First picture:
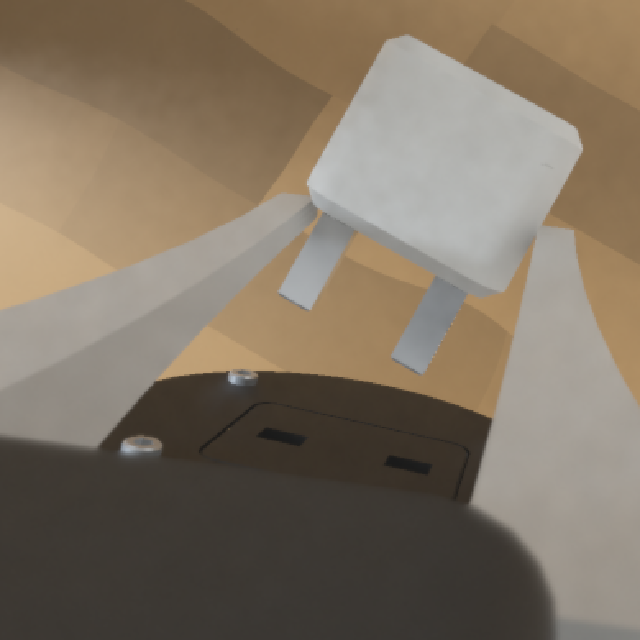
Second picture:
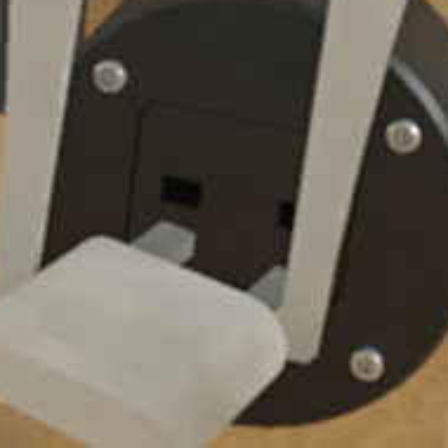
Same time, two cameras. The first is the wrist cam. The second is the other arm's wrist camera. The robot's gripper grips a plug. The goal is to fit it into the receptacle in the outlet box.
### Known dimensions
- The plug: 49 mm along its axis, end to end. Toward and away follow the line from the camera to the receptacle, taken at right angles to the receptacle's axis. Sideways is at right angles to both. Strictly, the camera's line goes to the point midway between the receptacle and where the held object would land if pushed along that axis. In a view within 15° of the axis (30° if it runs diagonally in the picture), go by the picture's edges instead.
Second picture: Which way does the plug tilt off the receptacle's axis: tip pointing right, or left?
right
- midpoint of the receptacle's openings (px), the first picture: [345, 450]
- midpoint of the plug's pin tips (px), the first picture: [351, 333]
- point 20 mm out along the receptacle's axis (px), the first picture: [370, 334]
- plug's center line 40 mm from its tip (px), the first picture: [465, 129]
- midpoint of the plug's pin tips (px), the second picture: [234, 259]
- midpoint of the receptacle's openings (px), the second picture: [239, 204]
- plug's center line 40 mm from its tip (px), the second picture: [99, 370]
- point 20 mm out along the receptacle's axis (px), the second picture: [215, 256]
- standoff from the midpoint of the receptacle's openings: 0.0195 m
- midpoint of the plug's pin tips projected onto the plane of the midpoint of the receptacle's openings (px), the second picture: [257, 208]
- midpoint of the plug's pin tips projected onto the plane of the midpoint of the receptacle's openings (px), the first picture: [326, 446]
